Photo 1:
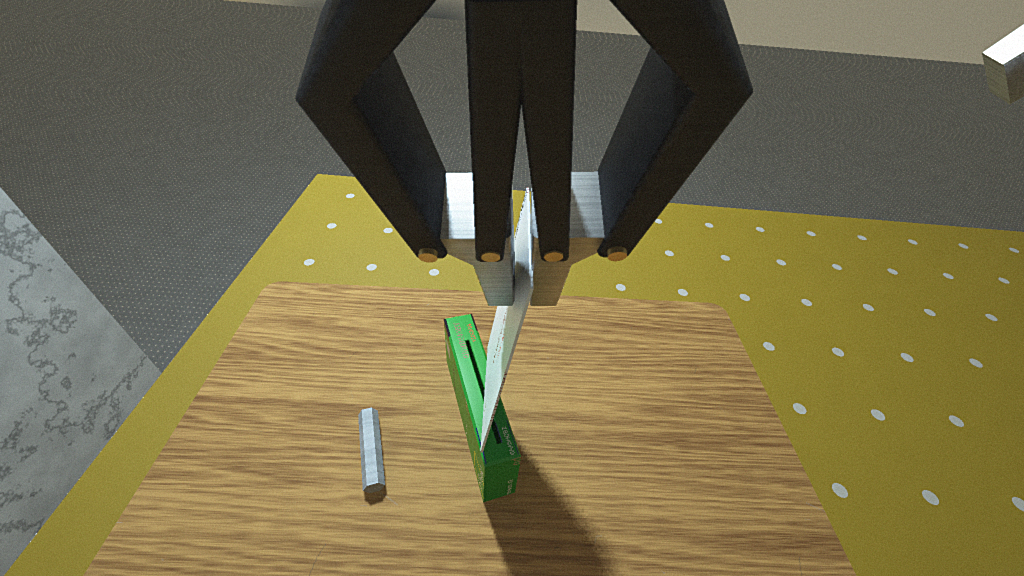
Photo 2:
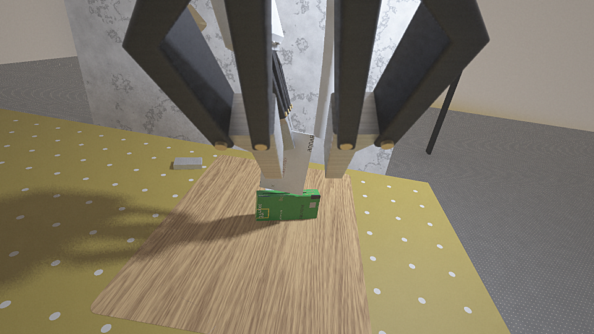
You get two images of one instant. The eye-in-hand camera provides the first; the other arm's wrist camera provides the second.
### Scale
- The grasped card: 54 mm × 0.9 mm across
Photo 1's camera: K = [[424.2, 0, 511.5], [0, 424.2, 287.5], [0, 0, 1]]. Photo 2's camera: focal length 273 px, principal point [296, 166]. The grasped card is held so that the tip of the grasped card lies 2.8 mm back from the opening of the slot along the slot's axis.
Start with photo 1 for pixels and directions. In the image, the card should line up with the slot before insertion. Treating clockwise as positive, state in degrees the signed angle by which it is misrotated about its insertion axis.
+19°
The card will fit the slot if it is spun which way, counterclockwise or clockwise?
counterclockwise
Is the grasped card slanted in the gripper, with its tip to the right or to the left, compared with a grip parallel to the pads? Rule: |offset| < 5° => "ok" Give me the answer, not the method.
Left
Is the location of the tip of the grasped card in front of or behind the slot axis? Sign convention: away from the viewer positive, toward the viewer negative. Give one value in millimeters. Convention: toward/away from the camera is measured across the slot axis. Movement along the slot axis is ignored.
-5
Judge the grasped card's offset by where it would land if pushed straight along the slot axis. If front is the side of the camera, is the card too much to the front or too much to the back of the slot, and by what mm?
Too much to the front, 5 mm.
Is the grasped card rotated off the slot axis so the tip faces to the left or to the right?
Left
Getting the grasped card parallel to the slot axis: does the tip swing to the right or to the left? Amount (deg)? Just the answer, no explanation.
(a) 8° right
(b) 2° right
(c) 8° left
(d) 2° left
a
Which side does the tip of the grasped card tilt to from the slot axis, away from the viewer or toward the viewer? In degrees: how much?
Toward, 2°
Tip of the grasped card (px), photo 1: [485, 393]
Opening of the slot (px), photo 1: [481, 386]
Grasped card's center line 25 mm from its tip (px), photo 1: [495, 357]
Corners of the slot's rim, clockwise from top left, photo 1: [465, 341], [469, 340], [501, 441], [496, 442]
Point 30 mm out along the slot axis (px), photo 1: [482, 344]
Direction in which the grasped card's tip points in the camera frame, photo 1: [-0.20, 0.74, 0.65]
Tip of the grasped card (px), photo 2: [280, 191]
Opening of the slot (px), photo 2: [285, 192]
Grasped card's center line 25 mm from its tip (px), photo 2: [283, 175]
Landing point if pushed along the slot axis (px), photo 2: [280, 193]
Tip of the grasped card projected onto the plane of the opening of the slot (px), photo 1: [485, 397]
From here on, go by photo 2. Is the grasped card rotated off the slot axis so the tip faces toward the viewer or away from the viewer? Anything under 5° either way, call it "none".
Away
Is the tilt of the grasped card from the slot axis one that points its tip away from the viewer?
Yes
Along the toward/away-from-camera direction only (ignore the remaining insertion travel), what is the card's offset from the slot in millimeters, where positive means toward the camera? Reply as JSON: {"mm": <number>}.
{"mm": 1}
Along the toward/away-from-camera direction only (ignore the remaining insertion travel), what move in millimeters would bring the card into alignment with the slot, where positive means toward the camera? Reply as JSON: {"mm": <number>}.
{"mm": -1}
